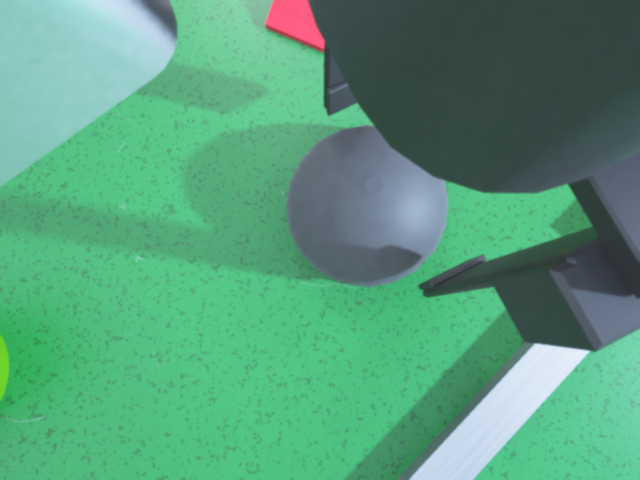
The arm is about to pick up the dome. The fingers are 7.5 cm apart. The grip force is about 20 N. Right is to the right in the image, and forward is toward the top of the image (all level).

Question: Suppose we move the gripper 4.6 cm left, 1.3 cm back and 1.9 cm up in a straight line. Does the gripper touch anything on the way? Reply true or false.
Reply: false
